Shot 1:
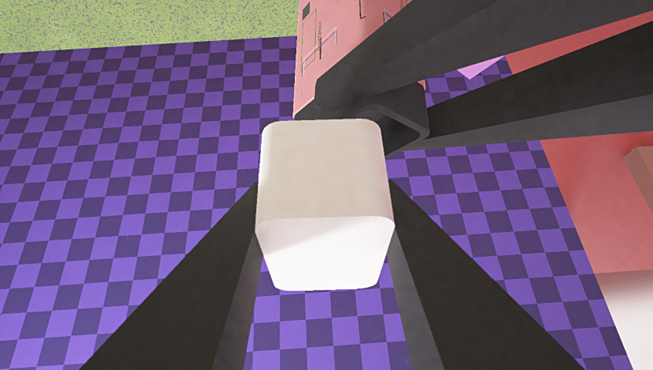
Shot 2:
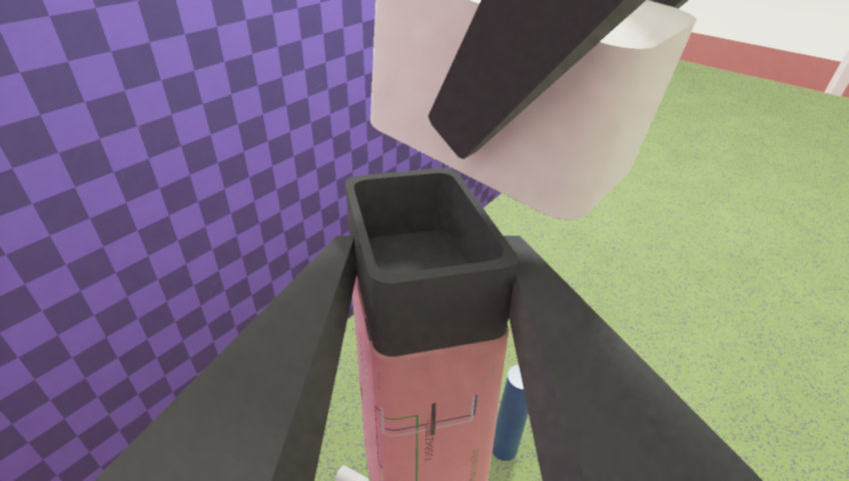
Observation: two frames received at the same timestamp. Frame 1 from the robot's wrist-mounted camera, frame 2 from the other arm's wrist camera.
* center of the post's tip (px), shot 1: (356, 146)
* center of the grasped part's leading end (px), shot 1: (322, 173)
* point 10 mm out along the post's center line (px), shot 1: (357, 168)
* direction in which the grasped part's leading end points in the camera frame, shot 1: [-0.03, -0.84, 0.55]
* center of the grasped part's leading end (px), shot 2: (498, 141)
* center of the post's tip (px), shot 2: (420, 214)
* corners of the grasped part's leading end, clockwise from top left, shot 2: (358, 121), (449, 83), (639, 162), (572, 230)
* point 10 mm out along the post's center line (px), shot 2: (421, 178)
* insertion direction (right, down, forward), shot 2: [-0.01, 0.84, 0.54]
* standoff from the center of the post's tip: 18 mm
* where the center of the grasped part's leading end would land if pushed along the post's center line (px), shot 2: (491, 209)
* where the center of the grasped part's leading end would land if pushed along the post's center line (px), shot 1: (323, 130)
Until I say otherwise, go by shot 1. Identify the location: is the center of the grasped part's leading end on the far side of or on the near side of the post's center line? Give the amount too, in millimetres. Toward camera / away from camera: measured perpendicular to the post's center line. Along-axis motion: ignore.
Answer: near side, 13 mm
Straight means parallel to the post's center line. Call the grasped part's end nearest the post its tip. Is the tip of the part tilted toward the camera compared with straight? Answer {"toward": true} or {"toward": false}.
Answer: {"toward": false}
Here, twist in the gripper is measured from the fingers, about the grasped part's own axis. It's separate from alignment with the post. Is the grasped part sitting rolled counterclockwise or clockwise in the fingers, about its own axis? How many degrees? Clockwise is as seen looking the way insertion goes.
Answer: 0°
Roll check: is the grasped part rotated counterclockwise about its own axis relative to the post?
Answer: yes
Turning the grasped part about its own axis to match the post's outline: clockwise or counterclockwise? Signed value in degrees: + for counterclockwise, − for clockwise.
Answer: -38
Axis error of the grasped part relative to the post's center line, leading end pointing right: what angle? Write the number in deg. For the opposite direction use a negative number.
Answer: -3
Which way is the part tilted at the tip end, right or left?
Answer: Left
